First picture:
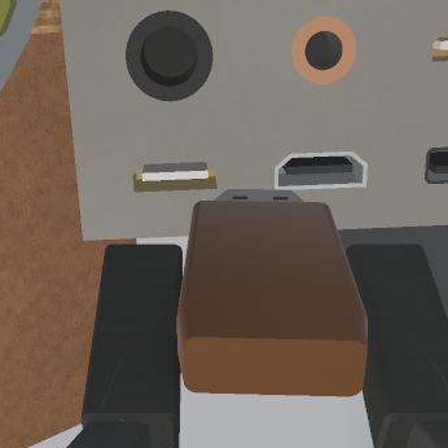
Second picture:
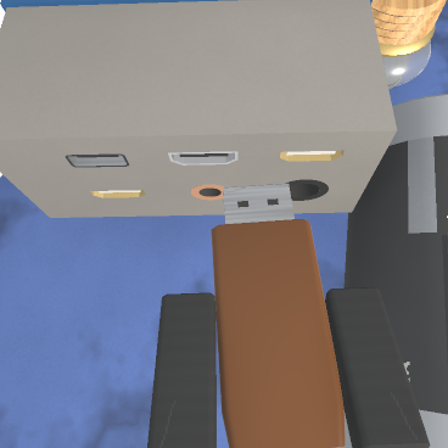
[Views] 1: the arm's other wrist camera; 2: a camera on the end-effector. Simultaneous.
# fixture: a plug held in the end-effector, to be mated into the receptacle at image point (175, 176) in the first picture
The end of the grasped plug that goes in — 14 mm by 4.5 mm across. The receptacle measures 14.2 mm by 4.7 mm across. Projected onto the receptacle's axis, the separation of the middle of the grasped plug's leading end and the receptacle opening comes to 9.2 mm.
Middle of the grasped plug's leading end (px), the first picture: (258, 202)
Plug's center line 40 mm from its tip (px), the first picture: (270, 329)
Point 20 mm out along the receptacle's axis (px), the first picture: (174, 209)
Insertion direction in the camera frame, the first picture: [-0.03, -0.36, 0.93]
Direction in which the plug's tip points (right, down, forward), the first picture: [0.04, -0.43, 0.90]
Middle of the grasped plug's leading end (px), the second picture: (255, 189)
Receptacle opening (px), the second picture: (311, 156)
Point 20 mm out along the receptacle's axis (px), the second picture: (319, 240)
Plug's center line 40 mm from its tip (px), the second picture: (280, 399)
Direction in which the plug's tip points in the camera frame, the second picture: [-0.08, -0.84, 0.54]
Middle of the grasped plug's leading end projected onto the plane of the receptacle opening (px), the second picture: (254, 152)
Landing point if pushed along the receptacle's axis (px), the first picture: (253, 187)
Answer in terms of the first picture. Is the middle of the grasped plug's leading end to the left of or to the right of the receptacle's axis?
Right
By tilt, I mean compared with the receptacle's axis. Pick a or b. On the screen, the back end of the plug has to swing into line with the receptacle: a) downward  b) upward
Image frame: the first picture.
b
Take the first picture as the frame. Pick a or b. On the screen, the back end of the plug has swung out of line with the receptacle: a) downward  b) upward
a
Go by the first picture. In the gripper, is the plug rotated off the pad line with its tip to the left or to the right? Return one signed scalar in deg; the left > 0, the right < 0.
-3
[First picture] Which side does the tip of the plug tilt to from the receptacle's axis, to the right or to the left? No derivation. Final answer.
Right
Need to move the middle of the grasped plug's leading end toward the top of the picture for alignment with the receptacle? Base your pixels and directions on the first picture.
Yes
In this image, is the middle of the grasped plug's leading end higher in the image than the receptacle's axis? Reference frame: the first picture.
No
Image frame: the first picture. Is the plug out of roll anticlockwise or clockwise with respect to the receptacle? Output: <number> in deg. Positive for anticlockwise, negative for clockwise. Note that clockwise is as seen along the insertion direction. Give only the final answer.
-2
